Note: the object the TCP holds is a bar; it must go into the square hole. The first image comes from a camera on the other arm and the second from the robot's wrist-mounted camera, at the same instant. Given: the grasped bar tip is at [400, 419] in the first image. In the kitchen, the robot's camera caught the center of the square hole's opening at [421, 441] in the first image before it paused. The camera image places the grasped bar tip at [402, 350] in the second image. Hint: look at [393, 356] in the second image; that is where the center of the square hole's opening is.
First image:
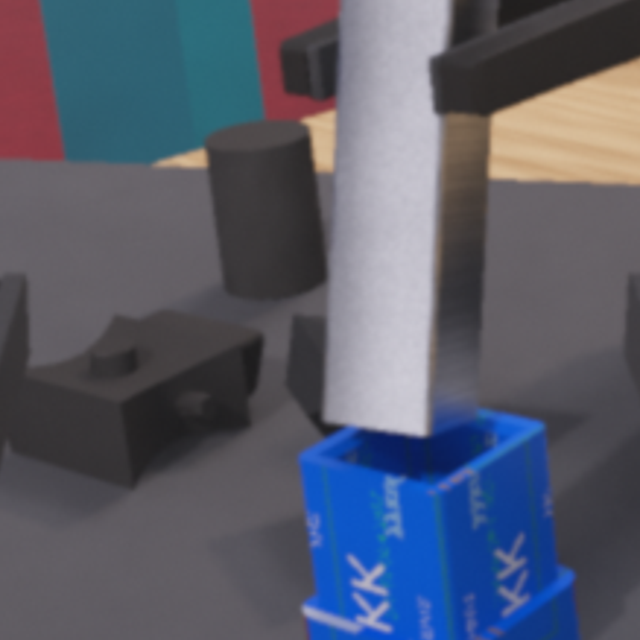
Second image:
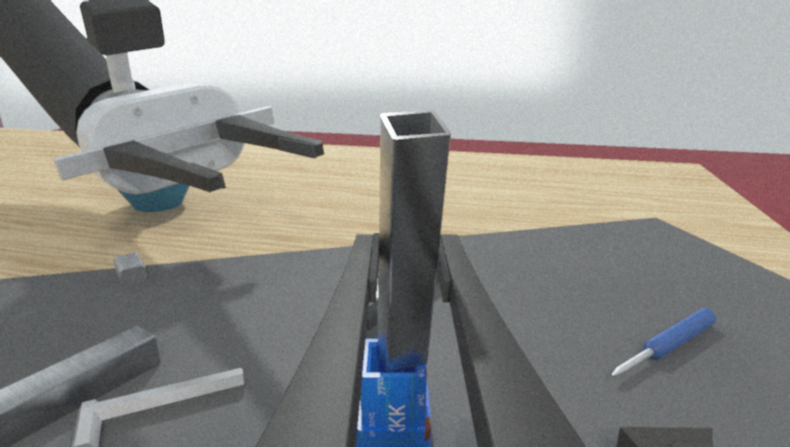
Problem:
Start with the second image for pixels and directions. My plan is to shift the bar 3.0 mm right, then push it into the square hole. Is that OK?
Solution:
Not yet. That move goes the wrong way. Swing the bar's top 15 deg farther from the camera, pivoting on its lower end. Twist it 14 deg clockwise, as seen from its top. Move the bar 3.0 mm left. Then push it straight in.
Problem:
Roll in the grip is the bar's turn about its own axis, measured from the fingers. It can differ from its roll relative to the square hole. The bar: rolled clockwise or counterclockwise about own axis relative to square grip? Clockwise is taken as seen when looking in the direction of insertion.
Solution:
Counterclockwise
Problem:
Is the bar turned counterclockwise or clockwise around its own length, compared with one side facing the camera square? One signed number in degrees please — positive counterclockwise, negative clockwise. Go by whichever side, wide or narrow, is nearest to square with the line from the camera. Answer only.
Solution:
17
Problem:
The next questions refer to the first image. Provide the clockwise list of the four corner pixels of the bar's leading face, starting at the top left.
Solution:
[318, 420], [373, 403], [479, 418], [429, 436]
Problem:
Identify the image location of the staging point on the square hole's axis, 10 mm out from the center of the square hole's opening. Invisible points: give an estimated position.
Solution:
[413, 366]
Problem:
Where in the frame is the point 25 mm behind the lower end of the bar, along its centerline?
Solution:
[409, 220]
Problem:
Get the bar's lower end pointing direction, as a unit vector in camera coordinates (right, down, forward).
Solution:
[-0.04, 0.99, 0.10]
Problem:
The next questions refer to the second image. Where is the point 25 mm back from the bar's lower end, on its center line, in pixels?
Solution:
[404, 299]
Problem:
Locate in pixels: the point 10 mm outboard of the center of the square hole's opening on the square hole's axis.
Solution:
[393, 332]
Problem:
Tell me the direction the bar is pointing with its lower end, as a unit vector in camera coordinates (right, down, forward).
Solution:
[-0.03, 0.81, 0.58]
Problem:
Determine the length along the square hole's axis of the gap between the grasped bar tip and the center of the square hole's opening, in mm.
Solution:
2.4
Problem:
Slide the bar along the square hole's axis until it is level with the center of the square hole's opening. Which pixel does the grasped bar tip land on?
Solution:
[402, 356]
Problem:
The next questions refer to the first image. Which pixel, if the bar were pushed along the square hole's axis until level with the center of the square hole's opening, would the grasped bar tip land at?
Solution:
[402, 436]
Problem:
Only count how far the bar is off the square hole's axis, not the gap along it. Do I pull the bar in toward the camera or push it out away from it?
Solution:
Pull it in toward the camera, 1.9 mm.
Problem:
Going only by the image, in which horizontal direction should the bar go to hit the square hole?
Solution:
Rightward
